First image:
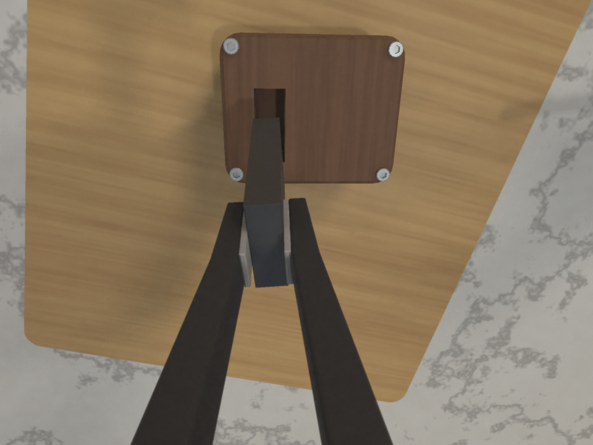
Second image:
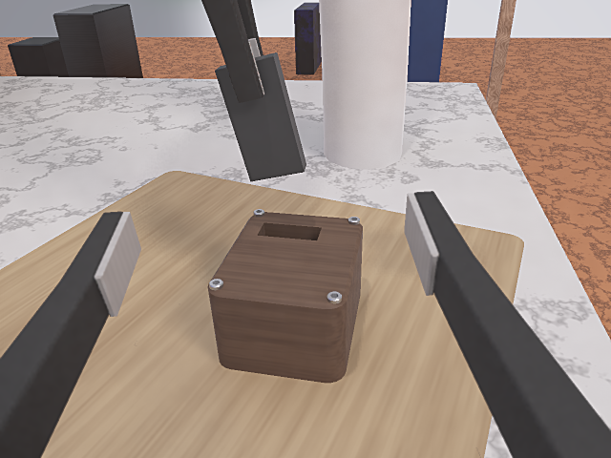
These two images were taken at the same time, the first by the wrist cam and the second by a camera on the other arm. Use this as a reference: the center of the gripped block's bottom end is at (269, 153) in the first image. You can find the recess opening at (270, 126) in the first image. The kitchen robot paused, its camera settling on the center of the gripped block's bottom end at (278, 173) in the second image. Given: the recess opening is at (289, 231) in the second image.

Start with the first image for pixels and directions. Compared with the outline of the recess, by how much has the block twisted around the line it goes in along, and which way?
Anticlockwise, 4°.
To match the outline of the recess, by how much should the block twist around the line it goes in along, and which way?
Clockwise, 4°.
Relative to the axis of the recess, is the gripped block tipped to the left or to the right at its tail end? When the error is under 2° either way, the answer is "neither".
neither
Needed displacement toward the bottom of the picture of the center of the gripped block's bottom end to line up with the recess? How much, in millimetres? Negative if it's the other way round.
-4.3
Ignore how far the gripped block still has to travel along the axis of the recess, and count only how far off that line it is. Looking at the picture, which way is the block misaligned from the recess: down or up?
Down
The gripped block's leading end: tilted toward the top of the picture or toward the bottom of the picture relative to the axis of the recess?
up
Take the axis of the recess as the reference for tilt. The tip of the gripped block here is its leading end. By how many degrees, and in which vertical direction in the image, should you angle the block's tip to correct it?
13° down
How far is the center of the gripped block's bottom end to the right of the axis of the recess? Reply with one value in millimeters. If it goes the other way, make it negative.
0.1
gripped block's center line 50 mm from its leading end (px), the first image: (267, 232)
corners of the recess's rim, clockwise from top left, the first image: (253, 88), (285, 88), (285, 162), (255, 162)
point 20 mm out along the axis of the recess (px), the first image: (269, 135)
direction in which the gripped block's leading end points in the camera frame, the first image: [-0.04, -0.59, 0.81]
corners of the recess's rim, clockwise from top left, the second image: (264, 222), (321, 227), (317, 240), (257, 235)
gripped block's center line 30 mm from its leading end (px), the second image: (262, 118)
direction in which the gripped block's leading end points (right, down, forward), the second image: [0.24, 0.86, 0.45]
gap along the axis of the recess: 34.6 mm
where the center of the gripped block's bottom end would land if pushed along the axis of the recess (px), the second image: (282, 230)
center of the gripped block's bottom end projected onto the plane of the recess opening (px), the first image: (270, 136)
